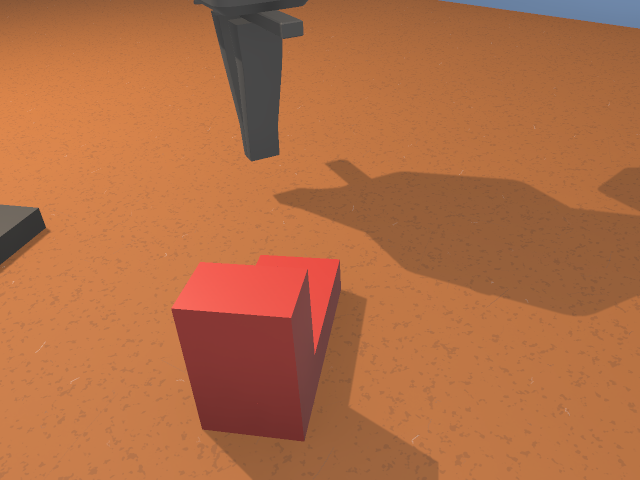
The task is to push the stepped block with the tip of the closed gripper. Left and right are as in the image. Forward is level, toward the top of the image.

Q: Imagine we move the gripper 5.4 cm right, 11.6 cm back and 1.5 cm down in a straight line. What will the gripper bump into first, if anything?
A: The stepped block
